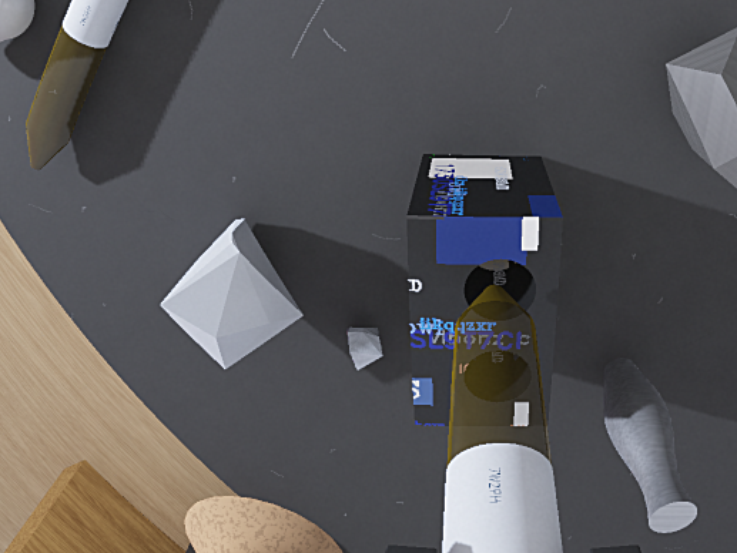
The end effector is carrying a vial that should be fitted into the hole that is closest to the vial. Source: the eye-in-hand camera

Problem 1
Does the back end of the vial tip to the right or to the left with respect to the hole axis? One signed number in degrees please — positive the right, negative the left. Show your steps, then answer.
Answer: Tip at (494, 292)
50 mm back along its center line: (498, 448)
If it were straight, that would be at (504, 429)
The difference has a component of 7.4 px to the left
At about 5.85 px/mm, that's 7.4 / 5.85 = 1.3 mm
Its back end leans asin(1.3 / 50) = 1° that way, so its tip points to the right
So: -1

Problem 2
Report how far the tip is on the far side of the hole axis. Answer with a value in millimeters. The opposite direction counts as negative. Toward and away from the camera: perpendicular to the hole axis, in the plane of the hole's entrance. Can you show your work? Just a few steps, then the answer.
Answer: Tip at (494, 292), hole at (500, 290)
Gap along the axis ≈ 7.7 mm
Pushed straight in, it lands at (493, 277)
Its miss has a component of 13.9 px nearer to the camera
Scale that way ≈ 3.44 px/mm
Offset = 13.9 / 3.44 = 4.0 mm
So: -4.0

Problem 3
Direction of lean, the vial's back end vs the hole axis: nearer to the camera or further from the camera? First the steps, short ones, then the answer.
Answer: Tip at (494, 292)
50 mm back along its center line: (498, 448)
If it were straight, that would be at (504, 429)
The difference has a component of 20.4 px further from the camera
At about 4.06 px/mm, that's 20.4 / 4.06 = 5.0 mm
Its back end leans asin(5.0 / 50) = 6° that way, so its tip points nearer to the camera
So: further

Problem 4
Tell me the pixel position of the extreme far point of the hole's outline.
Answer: (502, 320)
